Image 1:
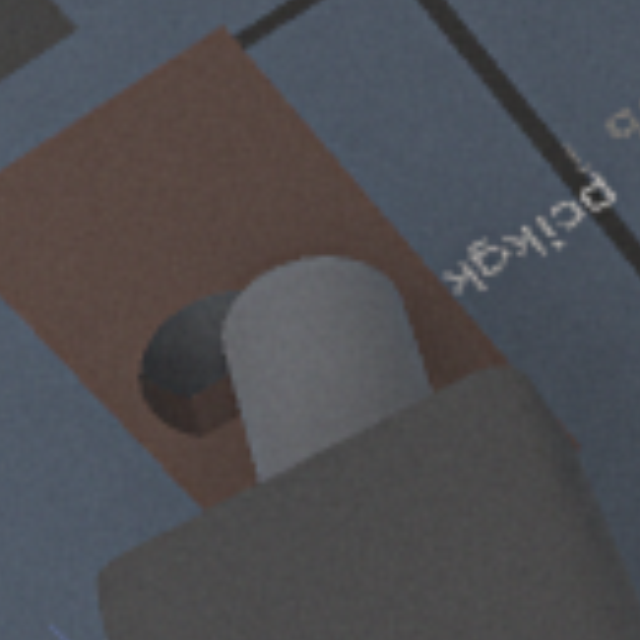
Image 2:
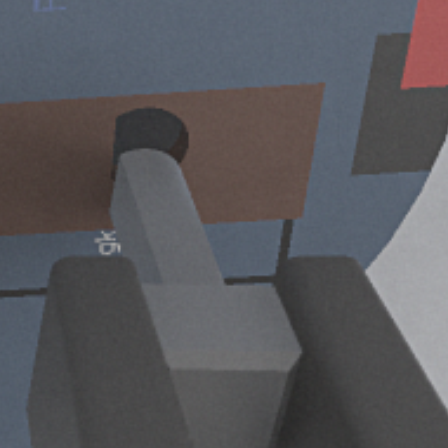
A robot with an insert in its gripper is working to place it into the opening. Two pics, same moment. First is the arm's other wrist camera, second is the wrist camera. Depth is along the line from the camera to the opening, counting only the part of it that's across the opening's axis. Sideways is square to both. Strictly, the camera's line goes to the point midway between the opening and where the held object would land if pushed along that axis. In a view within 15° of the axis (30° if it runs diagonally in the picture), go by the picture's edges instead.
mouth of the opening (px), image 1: [234, 365]
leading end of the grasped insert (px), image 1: [311, 324]
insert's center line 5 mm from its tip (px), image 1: [334, 398]
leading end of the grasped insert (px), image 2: [138, 183]
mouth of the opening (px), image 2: [141, 146]
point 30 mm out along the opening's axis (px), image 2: [225, 373]
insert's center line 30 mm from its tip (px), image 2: [215, 406]
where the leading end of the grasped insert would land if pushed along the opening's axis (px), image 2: [137, 181]
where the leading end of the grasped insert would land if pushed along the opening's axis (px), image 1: [310, 320]

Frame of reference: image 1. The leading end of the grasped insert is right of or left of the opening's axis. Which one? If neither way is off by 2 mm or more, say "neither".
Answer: right

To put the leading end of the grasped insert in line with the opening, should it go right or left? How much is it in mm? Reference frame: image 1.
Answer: left, 3.6 mm

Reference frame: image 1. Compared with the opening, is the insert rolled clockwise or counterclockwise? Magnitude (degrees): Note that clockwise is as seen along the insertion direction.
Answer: clockwise, 4.8 degrees

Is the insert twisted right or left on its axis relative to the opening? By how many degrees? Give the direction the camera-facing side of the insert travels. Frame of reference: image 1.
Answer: right, 4.8 degrees

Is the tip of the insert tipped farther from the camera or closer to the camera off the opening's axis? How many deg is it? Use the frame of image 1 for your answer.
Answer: closer, 1.1 degrees

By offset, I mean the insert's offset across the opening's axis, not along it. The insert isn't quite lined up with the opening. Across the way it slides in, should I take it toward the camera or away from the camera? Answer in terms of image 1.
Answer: away

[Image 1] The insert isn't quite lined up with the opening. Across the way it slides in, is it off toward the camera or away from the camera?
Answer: toward
